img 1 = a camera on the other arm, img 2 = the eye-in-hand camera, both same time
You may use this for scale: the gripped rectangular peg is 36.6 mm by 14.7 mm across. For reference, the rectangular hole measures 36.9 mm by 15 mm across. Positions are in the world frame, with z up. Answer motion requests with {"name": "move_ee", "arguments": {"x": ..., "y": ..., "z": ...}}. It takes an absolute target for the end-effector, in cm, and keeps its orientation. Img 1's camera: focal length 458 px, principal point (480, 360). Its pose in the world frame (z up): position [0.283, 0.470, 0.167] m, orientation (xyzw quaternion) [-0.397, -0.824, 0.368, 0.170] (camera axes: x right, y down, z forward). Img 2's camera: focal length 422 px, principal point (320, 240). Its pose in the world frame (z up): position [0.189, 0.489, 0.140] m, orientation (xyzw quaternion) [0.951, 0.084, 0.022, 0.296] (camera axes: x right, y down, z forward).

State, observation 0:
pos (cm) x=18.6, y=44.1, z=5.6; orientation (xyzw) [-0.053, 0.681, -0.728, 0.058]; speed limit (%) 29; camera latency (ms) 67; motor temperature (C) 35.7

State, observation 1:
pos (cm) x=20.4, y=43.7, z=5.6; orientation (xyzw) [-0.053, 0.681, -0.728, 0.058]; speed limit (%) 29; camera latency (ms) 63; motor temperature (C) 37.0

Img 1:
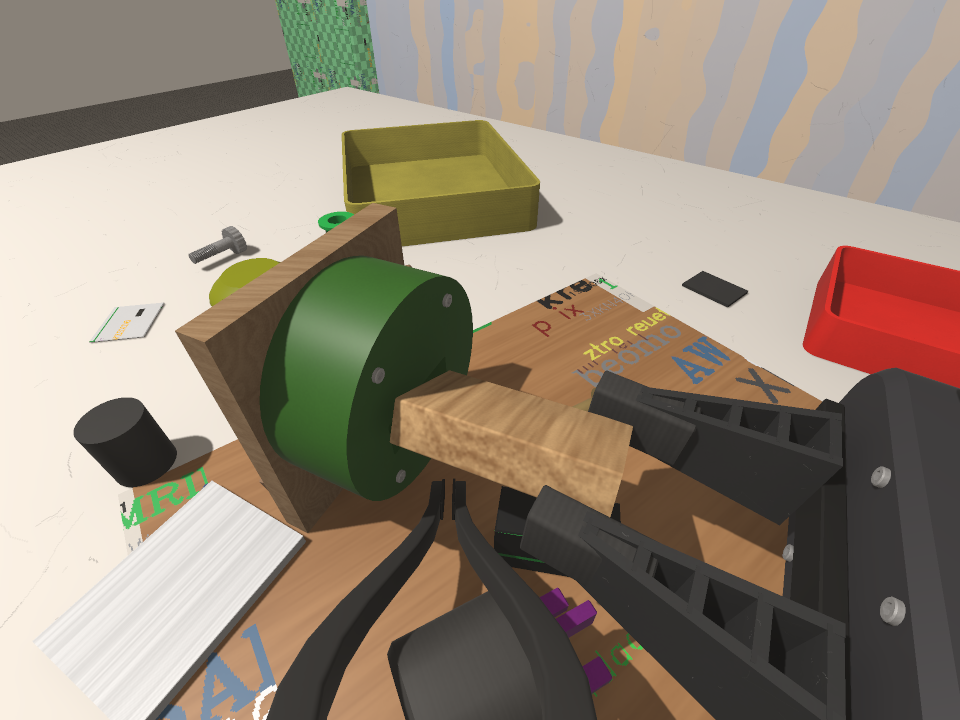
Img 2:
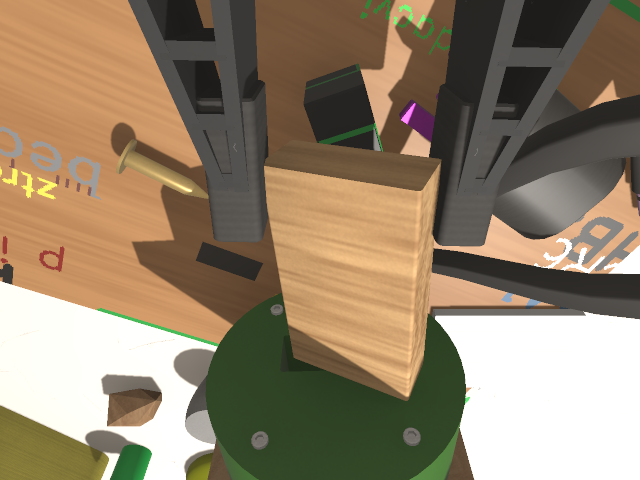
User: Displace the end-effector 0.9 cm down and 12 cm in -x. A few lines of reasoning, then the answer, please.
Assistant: Now at x=20.4, y=43.7, z=5.6
Move by x=-12.0, y=0.0, z=-0.9
x: 20.4 - 12.0 = 8.4
y: 43.7 + 0.0 = 43.7
z: 5.6 - 0.9 = 4.7
Final answer: {"name": "move_ee", "arguments": {"x": 8.4, "y": 43.7, "z": 4.7}}

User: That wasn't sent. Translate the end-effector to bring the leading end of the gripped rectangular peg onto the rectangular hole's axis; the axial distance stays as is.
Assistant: {"name": "move_ee", "arguments": {"x": 19.9, "y": 43.6, "z": 4.8}}

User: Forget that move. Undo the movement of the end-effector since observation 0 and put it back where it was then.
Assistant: {"name": "move_ee", "arguments": {"x": 18.6, "y": 44.1, "z": 5.6}}
